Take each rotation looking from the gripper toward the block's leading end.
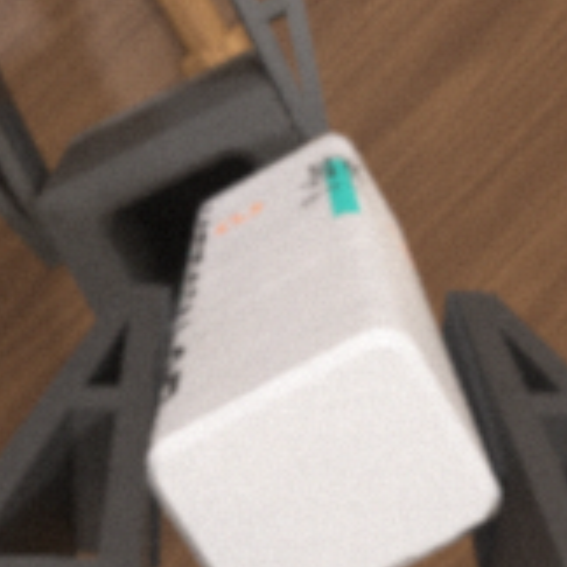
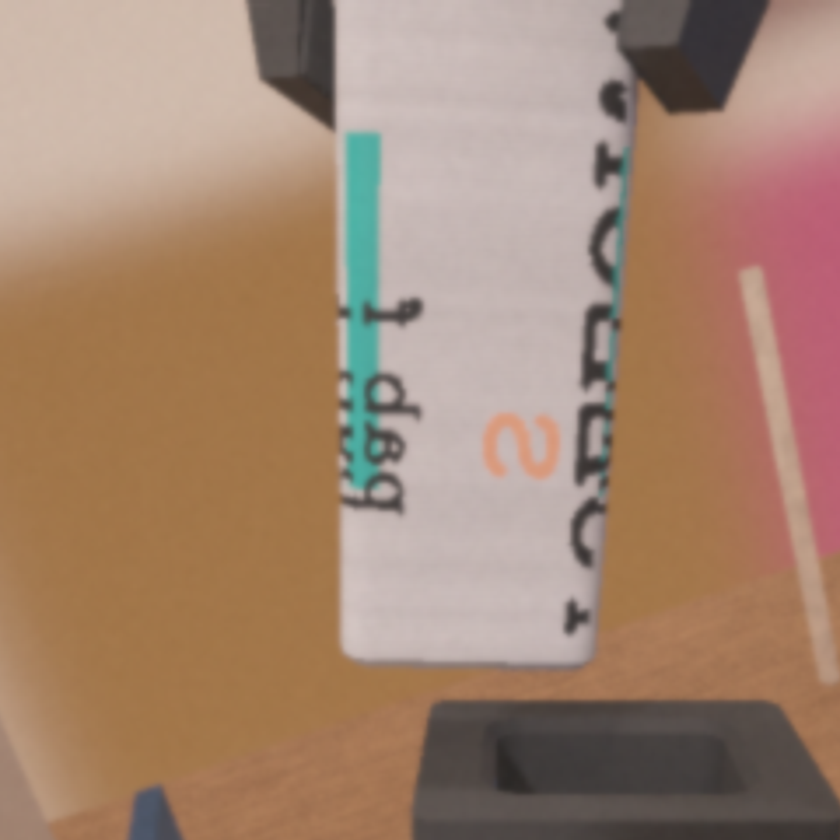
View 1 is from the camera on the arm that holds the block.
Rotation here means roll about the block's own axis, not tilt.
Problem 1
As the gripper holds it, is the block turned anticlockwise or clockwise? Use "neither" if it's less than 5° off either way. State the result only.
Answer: anticlockwise
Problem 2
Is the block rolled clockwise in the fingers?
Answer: no
